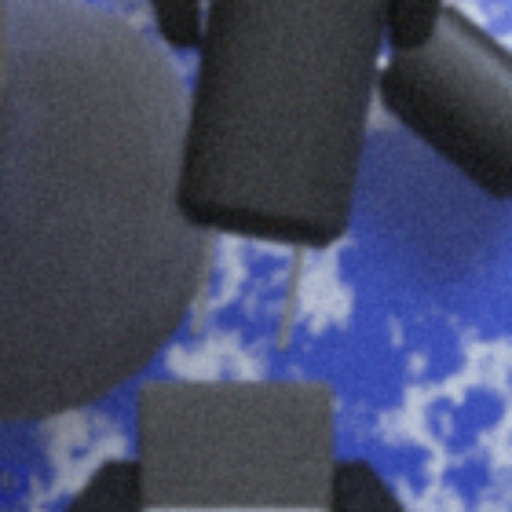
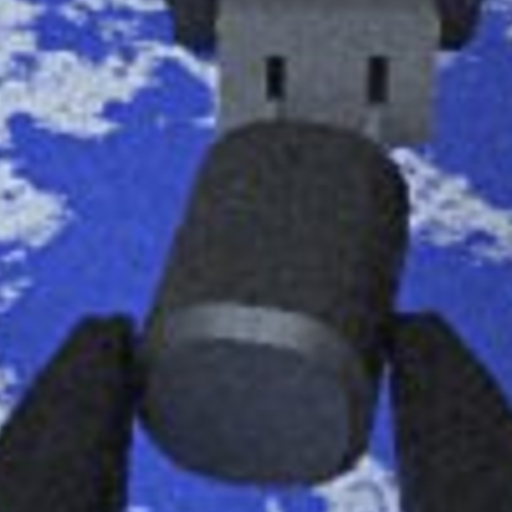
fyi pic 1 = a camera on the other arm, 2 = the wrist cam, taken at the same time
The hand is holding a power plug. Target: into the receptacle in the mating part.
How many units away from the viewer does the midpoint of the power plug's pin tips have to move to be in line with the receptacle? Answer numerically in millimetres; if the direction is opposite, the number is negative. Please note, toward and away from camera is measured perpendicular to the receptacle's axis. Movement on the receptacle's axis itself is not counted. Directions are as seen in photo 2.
-2.7
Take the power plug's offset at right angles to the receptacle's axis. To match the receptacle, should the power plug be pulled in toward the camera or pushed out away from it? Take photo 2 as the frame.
Pulled in
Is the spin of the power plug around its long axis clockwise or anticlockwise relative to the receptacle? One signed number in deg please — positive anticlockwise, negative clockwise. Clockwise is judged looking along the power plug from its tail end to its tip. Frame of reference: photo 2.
0
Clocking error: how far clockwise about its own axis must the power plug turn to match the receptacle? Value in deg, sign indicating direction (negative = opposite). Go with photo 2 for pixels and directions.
0
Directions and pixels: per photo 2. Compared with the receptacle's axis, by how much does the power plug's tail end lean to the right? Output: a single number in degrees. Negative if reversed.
-10
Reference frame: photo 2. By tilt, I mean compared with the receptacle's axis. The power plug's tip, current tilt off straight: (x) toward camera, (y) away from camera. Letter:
x
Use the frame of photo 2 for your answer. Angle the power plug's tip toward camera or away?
away
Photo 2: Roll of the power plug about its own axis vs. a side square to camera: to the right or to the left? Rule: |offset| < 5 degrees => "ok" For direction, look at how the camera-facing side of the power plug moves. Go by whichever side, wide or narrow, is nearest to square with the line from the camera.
Left
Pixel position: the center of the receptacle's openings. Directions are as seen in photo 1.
[235, 385]
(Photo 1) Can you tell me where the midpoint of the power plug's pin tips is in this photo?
[238, 343]
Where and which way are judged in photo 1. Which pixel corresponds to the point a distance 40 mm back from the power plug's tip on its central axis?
[288, 64]
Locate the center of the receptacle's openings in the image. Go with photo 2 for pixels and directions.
[327, 82]
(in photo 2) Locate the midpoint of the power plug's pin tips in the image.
[325, 125]
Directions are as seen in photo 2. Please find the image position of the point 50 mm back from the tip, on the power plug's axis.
[254, 390]
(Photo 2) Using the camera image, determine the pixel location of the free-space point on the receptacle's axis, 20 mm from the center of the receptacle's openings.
[332, 167]
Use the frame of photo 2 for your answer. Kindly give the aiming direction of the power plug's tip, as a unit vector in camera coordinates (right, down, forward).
[0.17, -0.62, 0.77]
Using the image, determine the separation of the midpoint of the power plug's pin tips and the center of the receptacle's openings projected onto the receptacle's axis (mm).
5.8 mm
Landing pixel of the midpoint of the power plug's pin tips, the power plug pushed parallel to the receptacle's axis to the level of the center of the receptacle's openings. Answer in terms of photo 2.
[324, 101]
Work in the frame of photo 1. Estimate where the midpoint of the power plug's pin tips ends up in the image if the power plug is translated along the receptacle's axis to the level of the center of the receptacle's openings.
[238, 383]
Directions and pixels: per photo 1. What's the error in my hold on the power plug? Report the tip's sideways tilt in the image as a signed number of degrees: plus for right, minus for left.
-10°
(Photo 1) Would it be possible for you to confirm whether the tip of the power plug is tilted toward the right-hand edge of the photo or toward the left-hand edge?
It is tilted toward the left-hand edge.
